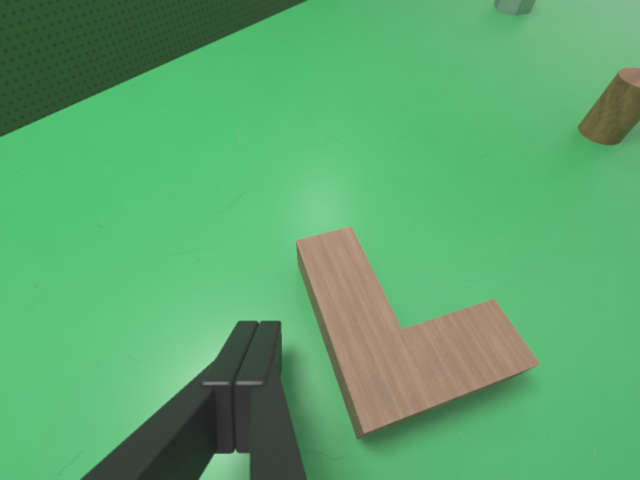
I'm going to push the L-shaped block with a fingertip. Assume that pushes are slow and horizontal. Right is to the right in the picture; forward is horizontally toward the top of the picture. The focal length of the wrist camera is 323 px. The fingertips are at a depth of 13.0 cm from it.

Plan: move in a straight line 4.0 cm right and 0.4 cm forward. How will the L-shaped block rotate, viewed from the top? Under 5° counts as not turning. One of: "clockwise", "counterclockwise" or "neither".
neither

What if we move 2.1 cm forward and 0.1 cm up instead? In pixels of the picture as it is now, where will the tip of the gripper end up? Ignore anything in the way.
[264, 297]
